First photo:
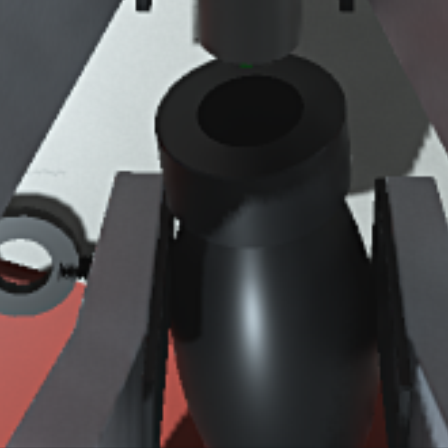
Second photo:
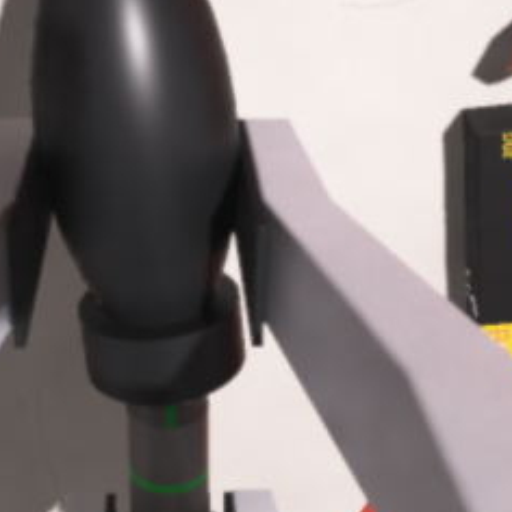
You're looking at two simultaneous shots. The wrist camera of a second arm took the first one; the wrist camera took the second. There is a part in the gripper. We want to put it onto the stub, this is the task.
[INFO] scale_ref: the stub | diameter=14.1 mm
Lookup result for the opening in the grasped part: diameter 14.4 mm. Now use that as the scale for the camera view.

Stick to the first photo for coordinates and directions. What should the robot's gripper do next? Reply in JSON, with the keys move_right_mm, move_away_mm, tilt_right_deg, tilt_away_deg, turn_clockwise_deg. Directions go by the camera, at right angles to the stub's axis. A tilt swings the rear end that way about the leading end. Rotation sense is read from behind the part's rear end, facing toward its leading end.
{"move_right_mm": 0.0, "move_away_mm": 2.9, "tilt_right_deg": -5, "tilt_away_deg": -2, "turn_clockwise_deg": 0}
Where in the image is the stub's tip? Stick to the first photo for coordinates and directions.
(250, 45)
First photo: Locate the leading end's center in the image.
(250, 109)
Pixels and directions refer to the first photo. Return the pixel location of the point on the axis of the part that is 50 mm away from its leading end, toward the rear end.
(282, 379)
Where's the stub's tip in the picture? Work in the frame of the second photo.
(167, 392)
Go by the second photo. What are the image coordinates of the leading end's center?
(166, 361)
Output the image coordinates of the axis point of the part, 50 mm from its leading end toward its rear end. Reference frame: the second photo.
(128, 63)
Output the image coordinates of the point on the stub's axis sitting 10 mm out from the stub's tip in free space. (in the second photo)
(166, 341)
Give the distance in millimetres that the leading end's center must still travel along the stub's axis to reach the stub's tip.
8.1 mm
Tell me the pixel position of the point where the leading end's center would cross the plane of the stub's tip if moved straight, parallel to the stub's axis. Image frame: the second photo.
(167, 402)
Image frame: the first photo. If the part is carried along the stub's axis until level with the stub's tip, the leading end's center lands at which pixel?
(249, 58)
